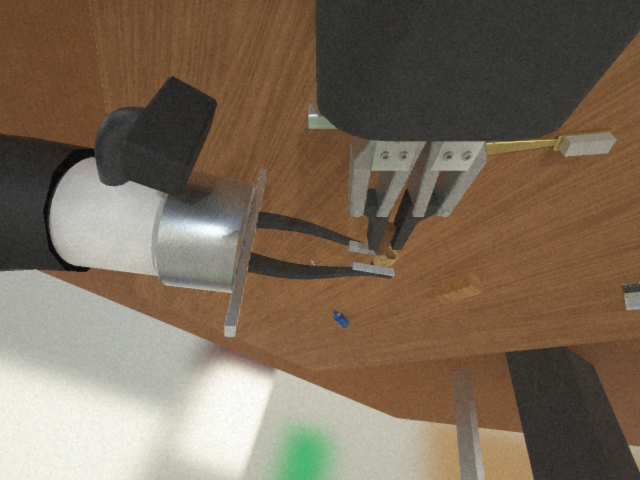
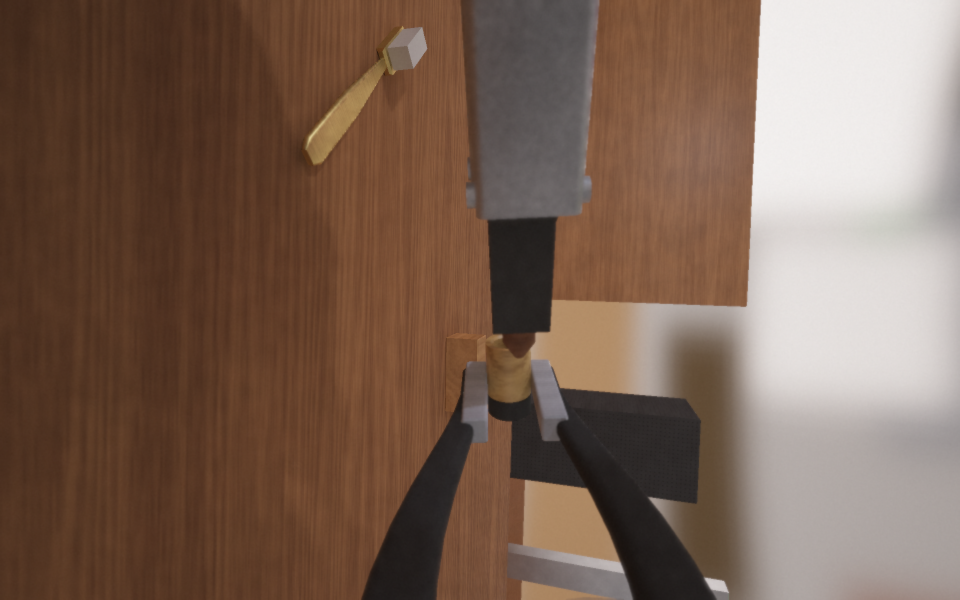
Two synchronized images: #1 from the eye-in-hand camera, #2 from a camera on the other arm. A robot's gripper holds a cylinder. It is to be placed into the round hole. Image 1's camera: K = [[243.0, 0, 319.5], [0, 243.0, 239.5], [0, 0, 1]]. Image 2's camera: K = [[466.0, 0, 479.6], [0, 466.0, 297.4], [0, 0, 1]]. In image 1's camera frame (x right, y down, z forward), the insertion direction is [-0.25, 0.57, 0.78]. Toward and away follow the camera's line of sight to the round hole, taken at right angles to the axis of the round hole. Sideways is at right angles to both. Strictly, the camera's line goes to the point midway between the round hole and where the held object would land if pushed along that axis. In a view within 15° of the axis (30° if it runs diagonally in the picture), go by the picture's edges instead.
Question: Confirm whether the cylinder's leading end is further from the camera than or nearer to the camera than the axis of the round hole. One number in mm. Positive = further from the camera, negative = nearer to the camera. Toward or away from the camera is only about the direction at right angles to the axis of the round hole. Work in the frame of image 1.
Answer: -9.2

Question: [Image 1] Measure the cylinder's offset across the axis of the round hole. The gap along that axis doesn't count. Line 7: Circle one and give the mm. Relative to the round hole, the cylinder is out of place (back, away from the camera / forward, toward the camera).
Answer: Forward, toward the camera, 9.2 mm

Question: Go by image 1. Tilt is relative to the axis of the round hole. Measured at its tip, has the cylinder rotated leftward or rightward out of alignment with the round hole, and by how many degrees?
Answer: Rightward, 10°

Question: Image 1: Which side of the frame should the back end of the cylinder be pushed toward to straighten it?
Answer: Right

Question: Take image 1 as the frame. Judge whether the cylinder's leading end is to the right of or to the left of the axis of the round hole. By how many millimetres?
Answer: 6.6 mm left

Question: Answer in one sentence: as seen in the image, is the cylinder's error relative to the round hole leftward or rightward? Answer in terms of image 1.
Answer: Its error is leftward.

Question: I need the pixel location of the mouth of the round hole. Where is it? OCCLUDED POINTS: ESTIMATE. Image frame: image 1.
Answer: (390, 253)

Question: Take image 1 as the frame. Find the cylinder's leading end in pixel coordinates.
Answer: (378, 254)

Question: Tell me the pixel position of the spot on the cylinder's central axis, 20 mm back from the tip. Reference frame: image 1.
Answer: (384, 238)

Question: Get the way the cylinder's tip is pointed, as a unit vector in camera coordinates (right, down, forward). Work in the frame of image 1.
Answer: [-0.04, 0.59, 0.80]

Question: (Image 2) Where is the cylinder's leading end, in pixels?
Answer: (519, 355)

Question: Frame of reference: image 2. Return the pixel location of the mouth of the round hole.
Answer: (507, 341)

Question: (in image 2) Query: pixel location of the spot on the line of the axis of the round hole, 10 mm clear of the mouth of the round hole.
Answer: (507, 310)

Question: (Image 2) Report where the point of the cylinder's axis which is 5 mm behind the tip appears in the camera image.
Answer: (518, 341)

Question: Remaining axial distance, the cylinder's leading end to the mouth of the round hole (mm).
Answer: 0.4 mm

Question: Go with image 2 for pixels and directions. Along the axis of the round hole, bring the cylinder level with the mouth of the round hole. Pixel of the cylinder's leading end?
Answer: (519, 356)

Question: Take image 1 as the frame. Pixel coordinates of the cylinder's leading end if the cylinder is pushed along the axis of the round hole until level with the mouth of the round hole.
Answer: (378, 254)
